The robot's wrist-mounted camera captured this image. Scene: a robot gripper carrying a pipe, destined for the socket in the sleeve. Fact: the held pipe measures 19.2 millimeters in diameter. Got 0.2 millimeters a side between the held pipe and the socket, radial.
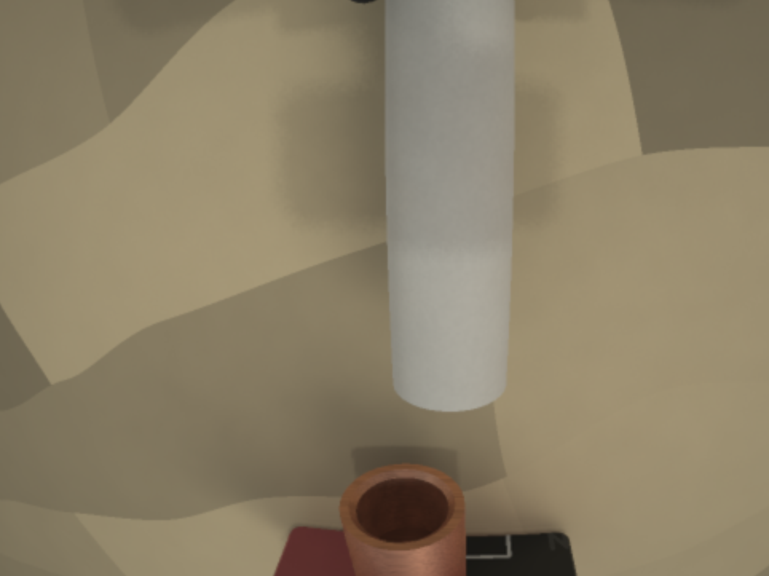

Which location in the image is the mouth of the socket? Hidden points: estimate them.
[401, 503]

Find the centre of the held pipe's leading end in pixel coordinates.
[449, 381]

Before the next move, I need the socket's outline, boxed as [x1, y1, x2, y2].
[355, 473, 448, 537]

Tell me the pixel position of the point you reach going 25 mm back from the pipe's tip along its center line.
[449, 237]

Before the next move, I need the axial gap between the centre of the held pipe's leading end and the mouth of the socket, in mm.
32 mm

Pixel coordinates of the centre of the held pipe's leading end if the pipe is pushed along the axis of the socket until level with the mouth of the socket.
[454, 509]

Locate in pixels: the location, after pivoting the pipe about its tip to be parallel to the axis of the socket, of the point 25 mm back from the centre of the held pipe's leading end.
[445, 238]

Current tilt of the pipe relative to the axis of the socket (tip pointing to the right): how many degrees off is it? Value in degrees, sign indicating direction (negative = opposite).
-1.8

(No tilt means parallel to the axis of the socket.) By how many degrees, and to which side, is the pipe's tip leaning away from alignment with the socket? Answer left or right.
1.8 degrees, left

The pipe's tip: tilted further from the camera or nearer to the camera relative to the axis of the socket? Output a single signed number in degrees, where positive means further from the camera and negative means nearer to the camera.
-2.2

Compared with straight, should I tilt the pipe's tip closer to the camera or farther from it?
Farther from the camera.

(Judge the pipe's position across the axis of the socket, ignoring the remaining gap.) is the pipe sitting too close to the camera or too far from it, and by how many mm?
too close to the camera, 3 mm

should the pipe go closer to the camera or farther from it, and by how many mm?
farther from the camera, 3 mm
